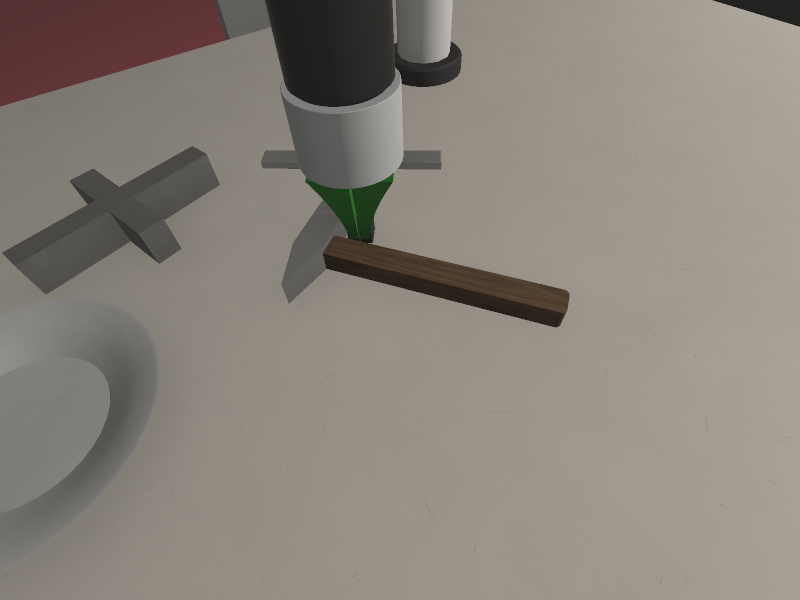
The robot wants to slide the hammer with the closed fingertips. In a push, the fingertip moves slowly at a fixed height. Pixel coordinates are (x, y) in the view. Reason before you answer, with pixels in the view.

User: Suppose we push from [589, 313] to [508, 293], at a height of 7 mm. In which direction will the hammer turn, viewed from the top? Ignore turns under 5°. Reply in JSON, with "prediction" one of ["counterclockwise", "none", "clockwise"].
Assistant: Center of mass: [331, 247]
Looking along the push, its line passes 1 mm right of the center of mass.
That leaves almost no lever to turn it.
Answer: {"prediction": "none"}
